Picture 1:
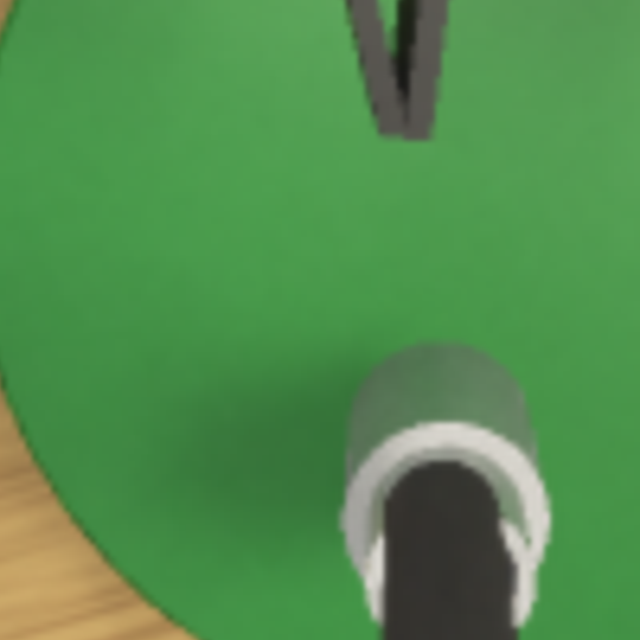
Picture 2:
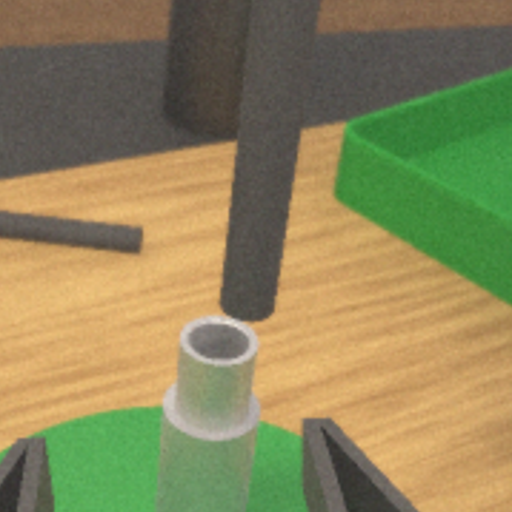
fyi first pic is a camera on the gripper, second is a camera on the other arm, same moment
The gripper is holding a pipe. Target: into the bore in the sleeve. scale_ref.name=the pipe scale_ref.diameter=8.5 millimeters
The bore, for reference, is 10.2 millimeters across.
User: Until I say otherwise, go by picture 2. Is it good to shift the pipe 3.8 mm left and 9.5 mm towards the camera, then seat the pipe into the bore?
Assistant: No. That move goes the wrong way. Move the pipe 3.8 mm left and 9.5 mm away from the camera. Then guide it straight in.
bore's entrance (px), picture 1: (450, 581)
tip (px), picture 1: (441, 516)
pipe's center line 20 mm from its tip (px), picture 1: (448, 612)
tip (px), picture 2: (247, 305)
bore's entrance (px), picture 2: (219, 339)
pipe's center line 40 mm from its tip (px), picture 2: (279, 57)
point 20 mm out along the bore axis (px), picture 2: (230, 241)
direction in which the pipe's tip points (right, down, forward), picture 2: [-0.06, 0.83, 0.55]
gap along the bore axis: 14.9 mm
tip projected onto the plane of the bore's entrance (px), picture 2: (237, 379)
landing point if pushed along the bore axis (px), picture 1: (437, 457)
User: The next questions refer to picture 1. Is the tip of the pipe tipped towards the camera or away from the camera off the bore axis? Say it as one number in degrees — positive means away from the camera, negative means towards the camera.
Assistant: 0
